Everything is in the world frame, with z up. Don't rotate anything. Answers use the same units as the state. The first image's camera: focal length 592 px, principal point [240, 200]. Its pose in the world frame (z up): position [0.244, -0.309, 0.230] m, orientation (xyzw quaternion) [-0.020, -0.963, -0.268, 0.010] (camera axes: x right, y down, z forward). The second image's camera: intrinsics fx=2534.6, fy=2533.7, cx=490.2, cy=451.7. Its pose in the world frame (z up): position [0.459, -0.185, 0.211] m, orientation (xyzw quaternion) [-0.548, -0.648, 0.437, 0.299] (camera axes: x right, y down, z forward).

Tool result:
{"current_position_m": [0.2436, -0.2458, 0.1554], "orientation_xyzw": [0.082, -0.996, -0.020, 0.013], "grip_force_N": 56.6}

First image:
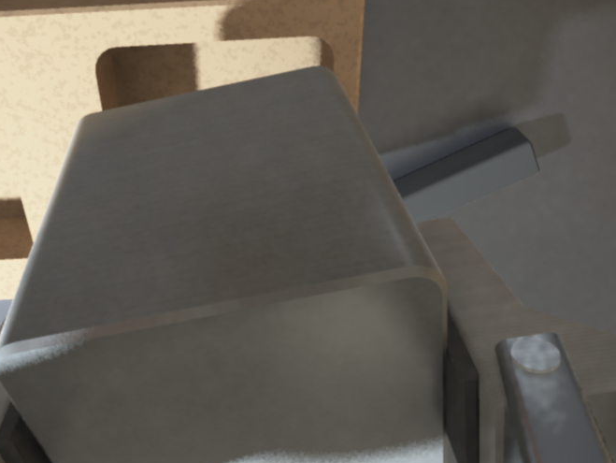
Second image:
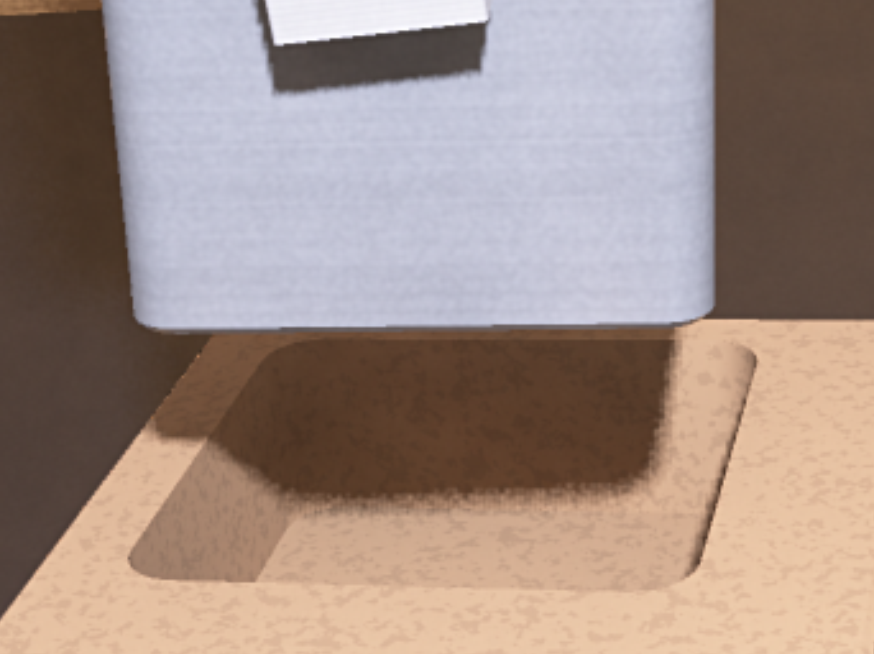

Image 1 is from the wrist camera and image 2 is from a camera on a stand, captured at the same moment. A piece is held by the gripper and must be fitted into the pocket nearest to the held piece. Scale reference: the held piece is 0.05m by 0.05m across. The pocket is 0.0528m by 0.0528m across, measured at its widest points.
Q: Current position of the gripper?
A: [0.2436, -0.2458, 0.1554]

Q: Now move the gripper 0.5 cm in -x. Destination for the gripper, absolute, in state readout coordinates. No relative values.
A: [0.2386, -0.2458, 0.1554]

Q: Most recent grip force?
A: 56.6 N
